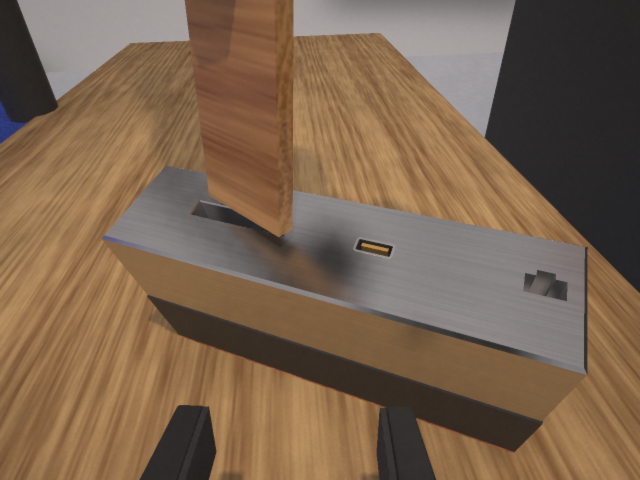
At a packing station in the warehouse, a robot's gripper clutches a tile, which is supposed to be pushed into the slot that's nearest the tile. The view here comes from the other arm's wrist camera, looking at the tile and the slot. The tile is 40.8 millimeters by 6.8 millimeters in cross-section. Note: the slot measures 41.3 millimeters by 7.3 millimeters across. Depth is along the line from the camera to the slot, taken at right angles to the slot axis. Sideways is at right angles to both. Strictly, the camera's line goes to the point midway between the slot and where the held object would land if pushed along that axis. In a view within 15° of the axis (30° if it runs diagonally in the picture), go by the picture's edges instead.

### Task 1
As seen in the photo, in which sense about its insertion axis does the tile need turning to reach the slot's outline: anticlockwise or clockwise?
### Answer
anticlockwise

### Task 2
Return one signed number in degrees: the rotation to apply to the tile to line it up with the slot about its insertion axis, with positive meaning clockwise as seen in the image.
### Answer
-20

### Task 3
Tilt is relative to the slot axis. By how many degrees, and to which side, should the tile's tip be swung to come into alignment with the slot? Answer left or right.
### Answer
14 degrees, right

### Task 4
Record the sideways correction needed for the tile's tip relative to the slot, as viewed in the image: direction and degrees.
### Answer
Right, 14°

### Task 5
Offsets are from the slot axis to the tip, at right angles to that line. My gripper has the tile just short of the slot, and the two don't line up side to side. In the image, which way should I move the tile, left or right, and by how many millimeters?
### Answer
Left, 4.0 mm

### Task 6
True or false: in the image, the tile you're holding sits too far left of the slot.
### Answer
False

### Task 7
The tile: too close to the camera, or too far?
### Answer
Too close

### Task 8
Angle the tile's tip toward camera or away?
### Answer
away

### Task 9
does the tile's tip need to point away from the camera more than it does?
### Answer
yes
